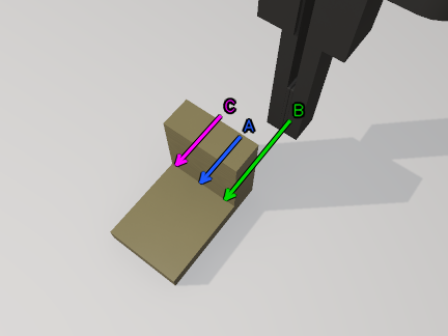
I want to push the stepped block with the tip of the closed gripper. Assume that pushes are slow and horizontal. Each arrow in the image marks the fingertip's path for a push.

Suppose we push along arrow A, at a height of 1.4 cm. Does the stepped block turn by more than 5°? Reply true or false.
false
